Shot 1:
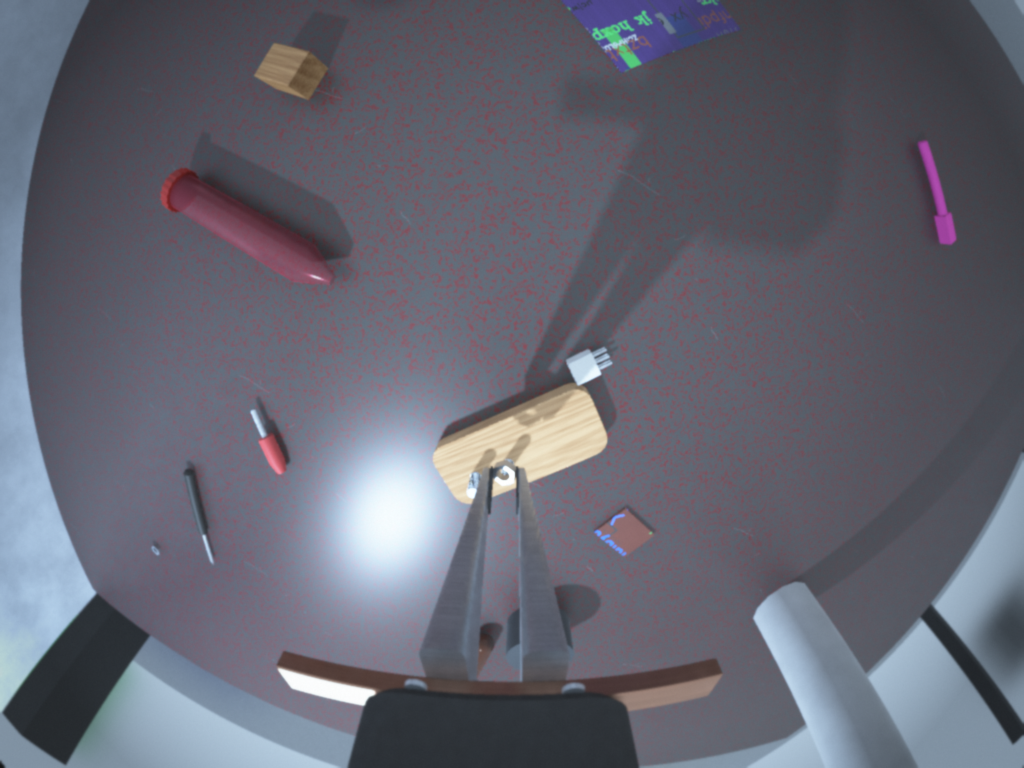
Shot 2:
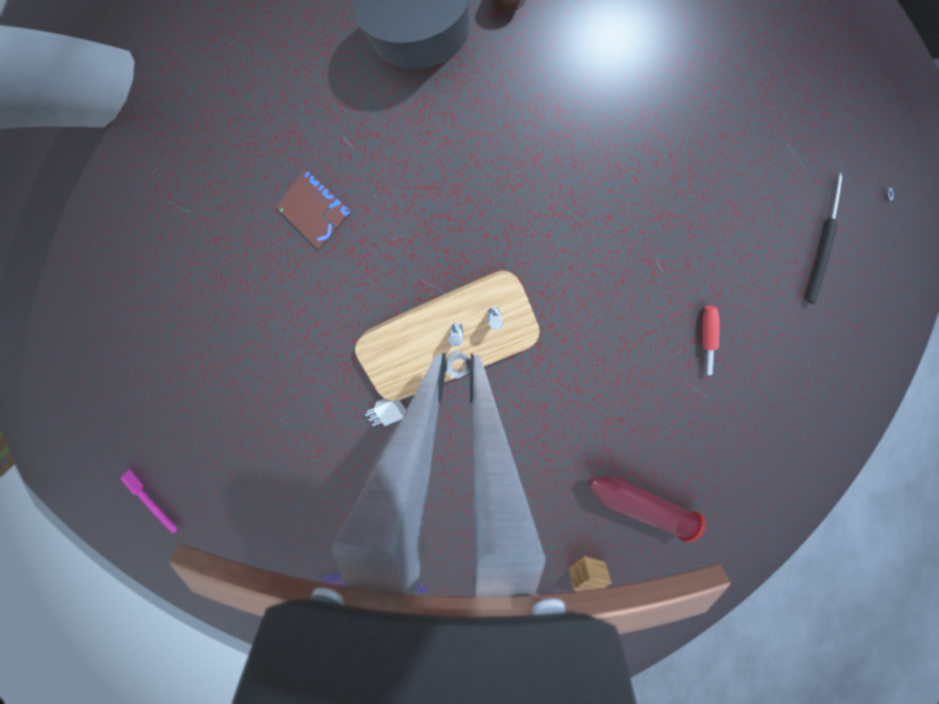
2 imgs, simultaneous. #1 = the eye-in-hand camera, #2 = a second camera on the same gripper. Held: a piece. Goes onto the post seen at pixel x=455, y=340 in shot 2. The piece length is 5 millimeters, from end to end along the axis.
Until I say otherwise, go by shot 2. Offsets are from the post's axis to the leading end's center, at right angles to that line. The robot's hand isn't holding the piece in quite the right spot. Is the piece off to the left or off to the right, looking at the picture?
It's off to the right.
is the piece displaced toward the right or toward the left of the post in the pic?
toward the right
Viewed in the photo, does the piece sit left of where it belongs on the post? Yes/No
No
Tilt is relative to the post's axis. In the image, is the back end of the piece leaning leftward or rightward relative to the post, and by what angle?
Rightward, 15°
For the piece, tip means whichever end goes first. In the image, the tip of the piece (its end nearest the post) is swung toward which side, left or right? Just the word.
left
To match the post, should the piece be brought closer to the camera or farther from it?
Closer
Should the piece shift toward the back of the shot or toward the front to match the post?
Toward the front
